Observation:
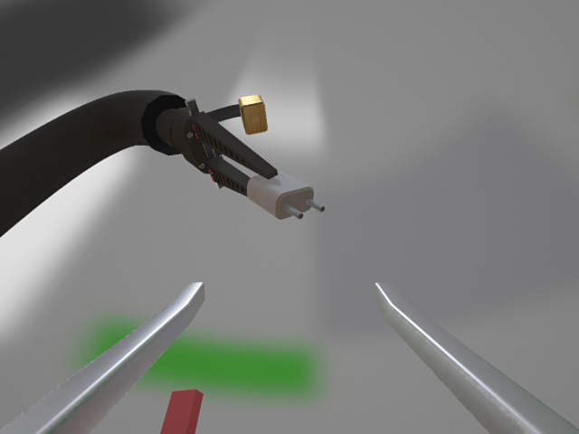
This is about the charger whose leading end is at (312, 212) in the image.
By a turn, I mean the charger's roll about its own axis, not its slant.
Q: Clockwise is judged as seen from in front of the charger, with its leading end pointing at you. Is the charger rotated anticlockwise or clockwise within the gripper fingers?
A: clockwise

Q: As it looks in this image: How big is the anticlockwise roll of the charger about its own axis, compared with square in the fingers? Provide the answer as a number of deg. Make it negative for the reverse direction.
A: -17

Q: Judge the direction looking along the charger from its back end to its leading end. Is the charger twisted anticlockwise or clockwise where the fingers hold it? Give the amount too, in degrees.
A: anticlockwise, 17 degrees
